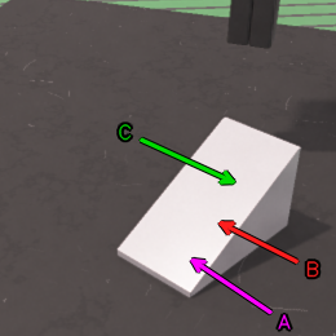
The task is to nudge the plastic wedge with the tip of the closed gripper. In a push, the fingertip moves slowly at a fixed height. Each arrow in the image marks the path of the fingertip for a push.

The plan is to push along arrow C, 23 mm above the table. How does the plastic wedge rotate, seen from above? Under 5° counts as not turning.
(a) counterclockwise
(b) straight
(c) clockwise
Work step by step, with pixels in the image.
The push goes from (141, 139) to (232, 181).
In the image, it goes mostly right.
The center of mass is at (222, 204). Projected to the push's height, it's at (223, 189).
The push's line passes above the center of mass.
Pushing right, above the center of mass, turns it clockwise.
Answer: c
